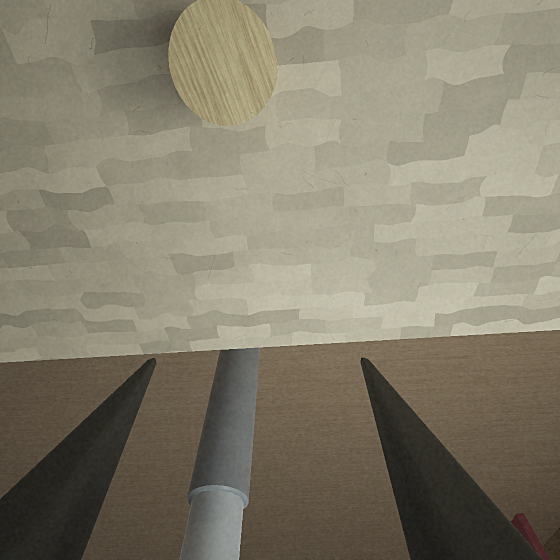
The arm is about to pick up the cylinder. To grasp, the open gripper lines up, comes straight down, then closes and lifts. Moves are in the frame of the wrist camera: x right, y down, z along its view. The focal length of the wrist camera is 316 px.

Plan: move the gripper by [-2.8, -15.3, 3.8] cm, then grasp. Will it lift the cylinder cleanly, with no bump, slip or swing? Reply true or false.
true

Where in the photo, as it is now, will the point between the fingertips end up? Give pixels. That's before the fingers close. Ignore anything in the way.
[212, 72]

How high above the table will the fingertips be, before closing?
2.7 cm

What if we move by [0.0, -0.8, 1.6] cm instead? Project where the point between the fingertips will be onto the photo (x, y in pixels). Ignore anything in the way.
[260, 337]

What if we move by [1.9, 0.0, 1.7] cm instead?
[298, 351]

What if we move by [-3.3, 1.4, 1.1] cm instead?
[190, 383]

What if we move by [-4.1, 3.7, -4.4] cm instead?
[115, 516]
